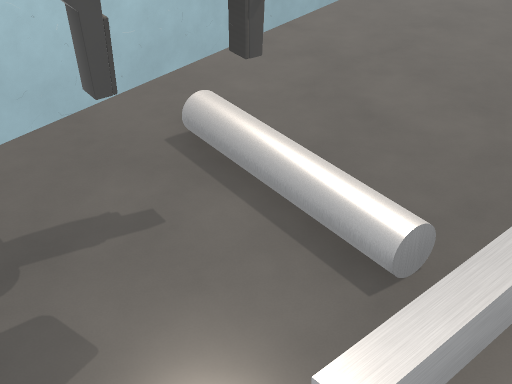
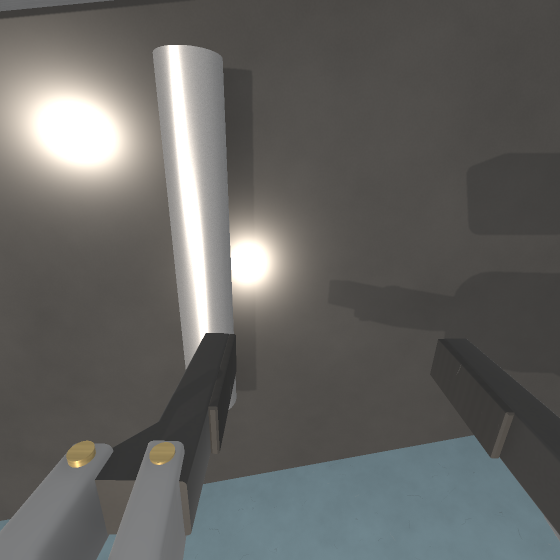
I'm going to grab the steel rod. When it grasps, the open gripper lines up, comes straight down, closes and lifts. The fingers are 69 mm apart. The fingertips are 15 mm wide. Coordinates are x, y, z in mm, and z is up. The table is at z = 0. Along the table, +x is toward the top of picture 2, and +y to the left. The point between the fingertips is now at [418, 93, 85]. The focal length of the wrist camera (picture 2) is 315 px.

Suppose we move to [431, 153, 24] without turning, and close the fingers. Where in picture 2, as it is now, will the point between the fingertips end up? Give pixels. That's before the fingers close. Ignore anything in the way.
[200, 265]

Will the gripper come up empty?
Yes
